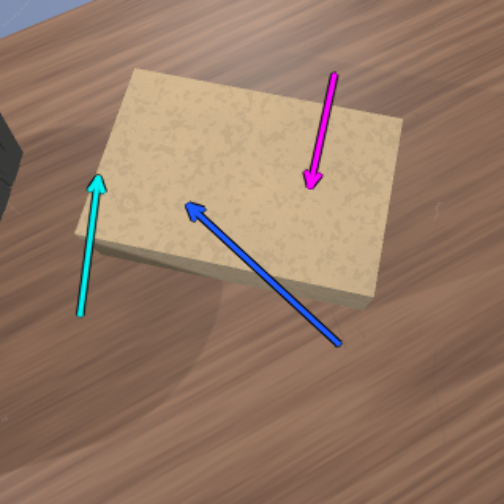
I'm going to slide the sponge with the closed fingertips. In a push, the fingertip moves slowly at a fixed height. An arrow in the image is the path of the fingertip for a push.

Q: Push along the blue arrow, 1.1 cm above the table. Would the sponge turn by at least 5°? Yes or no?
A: Yes
